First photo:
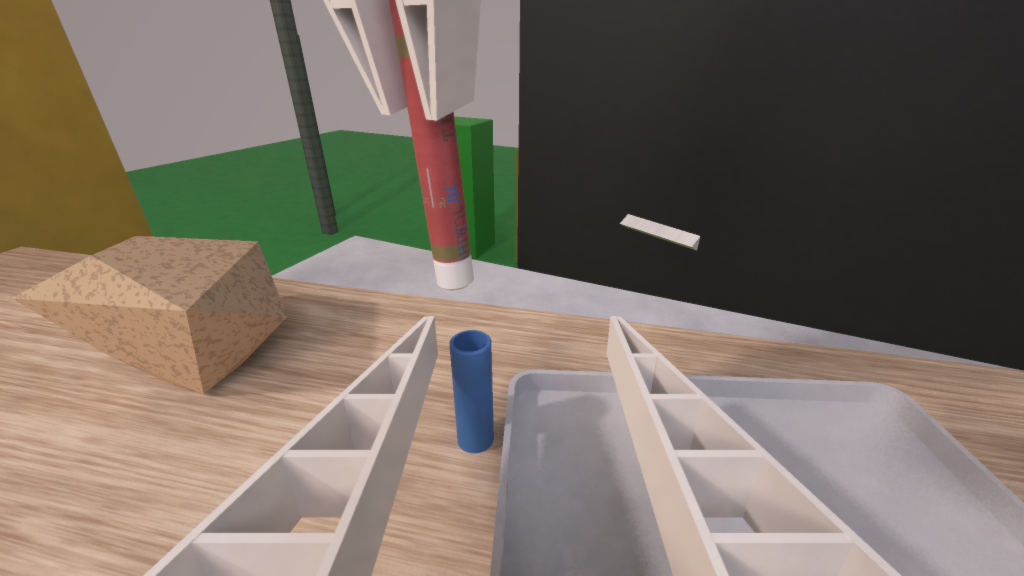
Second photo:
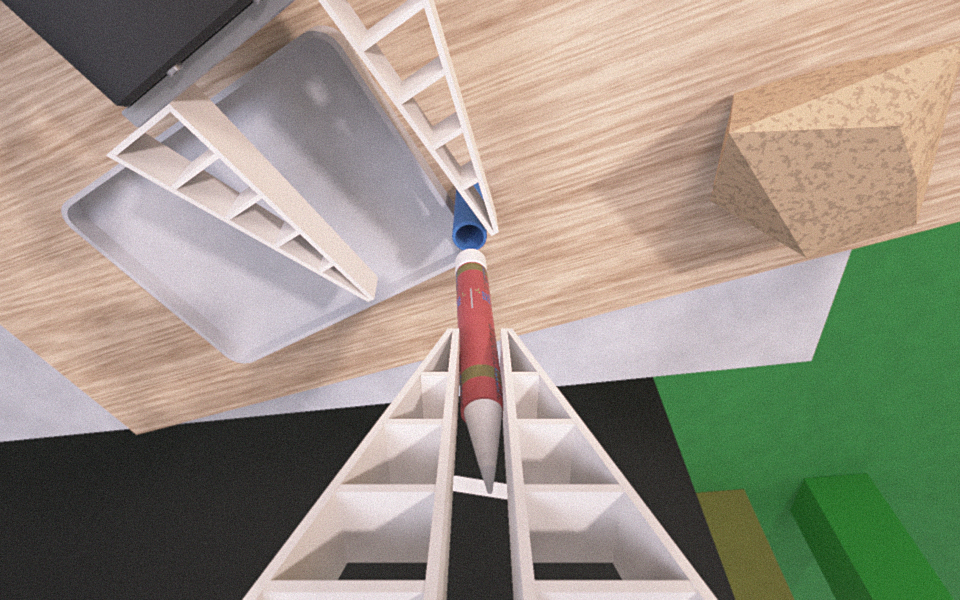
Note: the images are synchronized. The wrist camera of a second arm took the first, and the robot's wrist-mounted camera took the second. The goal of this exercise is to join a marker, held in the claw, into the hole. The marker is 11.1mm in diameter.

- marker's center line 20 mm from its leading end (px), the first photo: [446, 219]
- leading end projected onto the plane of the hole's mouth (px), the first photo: [460, 346]
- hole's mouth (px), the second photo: [469, 237]
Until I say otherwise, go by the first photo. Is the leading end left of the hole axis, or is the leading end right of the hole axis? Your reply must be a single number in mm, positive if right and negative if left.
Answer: -3.4
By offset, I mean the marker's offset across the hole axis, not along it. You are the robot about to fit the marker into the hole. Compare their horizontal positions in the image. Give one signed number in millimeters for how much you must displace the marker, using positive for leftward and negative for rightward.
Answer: -3.4 mm
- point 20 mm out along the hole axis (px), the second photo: [468, 264]
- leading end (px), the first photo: [456, 283]
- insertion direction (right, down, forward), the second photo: [0.00, -0.61, 0.79]
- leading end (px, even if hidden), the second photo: [470, 260]
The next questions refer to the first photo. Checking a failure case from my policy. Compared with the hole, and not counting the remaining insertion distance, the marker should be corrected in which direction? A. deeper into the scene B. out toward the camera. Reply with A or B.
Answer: A
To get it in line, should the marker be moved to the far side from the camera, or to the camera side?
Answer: To the far side from the camera, 2.8 mm.
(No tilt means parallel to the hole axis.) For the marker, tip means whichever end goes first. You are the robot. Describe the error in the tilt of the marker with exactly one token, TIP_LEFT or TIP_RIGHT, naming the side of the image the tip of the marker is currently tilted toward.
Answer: TIP_RIGHT
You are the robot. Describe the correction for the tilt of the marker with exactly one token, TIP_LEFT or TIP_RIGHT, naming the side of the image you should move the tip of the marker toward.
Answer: TIP_LEFT
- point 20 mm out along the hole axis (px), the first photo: [467, 289]
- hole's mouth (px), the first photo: [470, 341]
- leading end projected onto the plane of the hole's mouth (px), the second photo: [471, 227]
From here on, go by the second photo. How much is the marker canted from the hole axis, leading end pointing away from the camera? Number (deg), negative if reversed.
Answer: 2
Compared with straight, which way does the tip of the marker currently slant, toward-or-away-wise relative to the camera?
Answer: Away from the camera
